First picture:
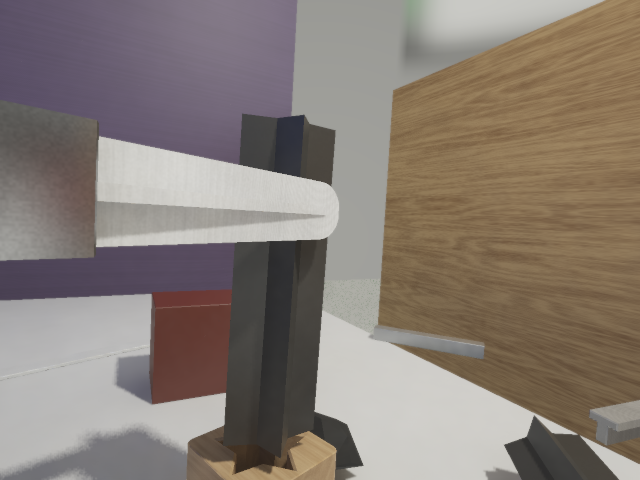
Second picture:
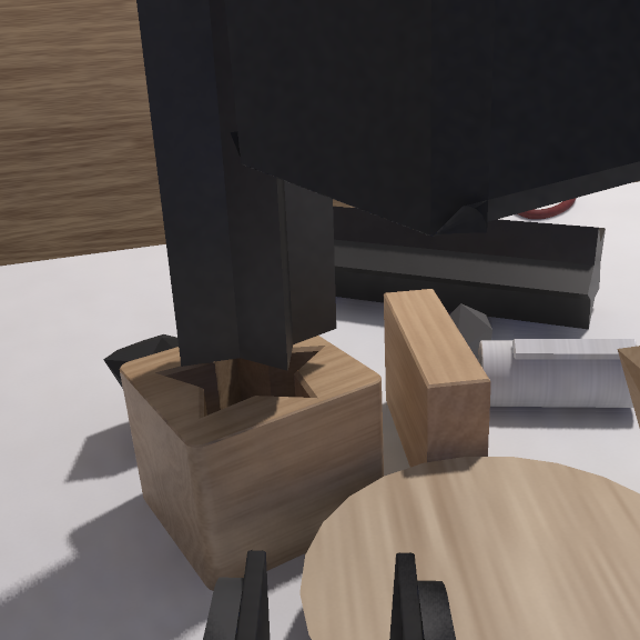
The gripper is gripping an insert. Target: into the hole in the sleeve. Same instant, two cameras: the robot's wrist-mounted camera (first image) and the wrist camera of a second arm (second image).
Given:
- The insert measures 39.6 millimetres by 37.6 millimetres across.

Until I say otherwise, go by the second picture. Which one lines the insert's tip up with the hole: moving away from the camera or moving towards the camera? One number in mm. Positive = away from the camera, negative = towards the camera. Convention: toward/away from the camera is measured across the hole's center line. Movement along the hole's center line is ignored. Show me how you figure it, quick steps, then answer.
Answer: The second picture: lower end at (251, 336), hole at (246, 371)
The first picture: lower end at (266, 428), hole at (262, 445)
Let g be the gap along the axis, d the offset away from the second picture's camera, and s the offset to the right in the second picture
s ≈ 2.1 mm
In the second picture it looks 8.1 mm out along the axis: 0.89 g + 0.46 d = 8.1
In the first picture it looks 1.5 mm across the axis (right is positive): 0.97 d + 0.25 s = 1.5
Solving: g = 8.6 mm, d = 1.0 mm
Answer: -1.0
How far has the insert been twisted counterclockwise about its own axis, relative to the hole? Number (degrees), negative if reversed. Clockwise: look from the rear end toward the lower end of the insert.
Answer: -23
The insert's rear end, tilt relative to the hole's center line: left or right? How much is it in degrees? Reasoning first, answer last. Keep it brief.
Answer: Lower end at (251, 336)
50 mm back along its center line: (234, 125)
If it were straight, that would be at (229, 126)
The difference has a component of 5.1 px right
At about 4.68 px/mm, that's 5.1 / 4.68 = 1.1 mm
Its rear end leans asin(1.1 / 50) = 1° that way, so its lower end points left
Answer: right, 1 deg
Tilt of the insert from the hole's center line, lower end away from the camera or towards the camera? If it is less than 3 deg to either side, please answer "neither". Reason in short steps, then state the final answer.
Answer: Lower end at (251, 336)
50 mm back along its center line: (234, 125)
If it were straight, that would be at (229, 126)
The difference has a component of 0.4 px away from the camera
At about 0.86 px/mm, that's 0.4 / 0.86 = 0.5 mm
Its rear end leans asin(0.5 / 50) = 1° that way, so its lower end points towards the camera
Answer: neither
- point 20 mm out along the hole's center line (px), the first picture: (264, 401)
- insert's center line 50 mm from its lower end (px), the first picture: (273, 317)
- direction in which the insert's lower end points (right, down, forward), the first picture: [-0.07, 0.99, 0.07]
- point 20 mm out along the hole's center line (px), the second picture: (238, 295)
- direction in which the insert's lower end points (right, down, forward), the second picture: [0.03, 0.91, 0.42]
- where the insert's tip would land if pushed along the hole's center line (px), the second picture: (254, 368)
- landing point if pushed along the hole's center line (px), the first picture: (265, 447)
